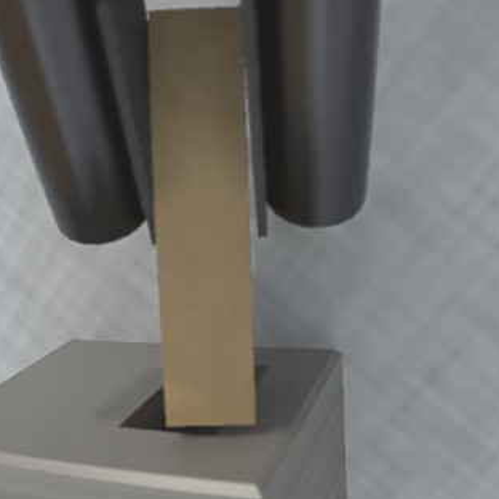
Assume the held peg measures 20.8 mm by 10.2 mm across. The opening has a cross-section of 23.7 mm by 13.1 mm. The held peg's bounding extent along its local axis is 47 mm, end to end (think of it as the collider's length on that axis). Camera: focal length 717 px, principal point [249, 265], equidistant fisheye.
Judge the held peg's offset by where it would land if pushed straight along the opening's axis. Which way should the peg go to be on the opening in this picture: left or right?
left
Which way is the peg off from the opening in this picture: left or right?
right
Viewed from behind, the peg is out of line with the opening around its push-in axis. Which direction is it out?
Counterclockwise
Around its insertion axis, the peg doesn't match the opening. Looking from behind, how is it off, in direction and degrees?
Counter-clockwise by 17.8°
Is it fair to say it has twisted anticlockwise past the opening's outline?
Yes
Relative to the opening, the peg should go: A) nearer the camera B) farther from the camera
B
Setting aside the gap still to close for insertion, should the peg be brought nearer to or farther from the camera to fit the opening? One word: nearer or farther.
farther
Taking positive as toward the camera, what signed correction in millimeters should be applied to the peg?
-4.5 mm
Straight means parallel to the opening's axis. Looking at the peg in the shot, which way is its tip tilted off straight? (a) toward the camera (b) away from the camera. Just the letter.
a
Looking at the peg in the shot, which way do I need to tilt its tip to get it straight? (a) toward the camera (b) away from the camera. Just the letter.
b
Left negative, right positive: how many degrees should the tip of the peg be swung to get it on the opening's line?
2.8°
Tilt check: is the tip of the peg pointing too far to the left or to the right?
left
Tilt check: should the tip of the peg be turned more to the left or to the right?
right
